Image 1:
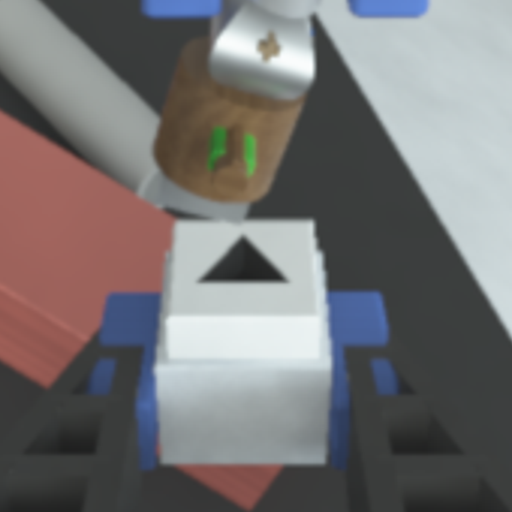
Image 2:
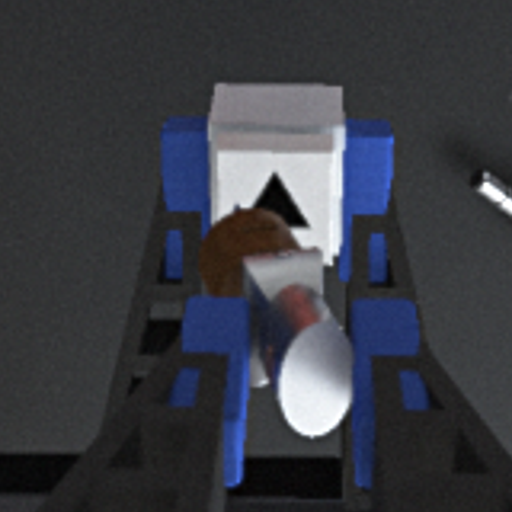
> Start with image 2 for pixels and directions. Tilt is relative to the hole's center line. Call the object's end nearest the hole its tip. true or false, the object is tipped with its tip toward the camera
false
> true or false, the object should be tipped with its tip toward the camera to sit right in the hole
true
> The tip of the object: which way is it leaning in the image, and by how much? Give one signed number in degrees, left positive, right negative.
18°
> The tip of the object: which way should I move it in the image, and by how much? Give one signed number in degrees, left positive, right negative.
-18°
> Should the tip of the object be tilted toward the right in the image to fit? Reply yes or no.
yes
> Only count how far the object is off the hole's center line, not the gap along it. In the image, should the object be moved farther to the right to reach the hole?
Yes
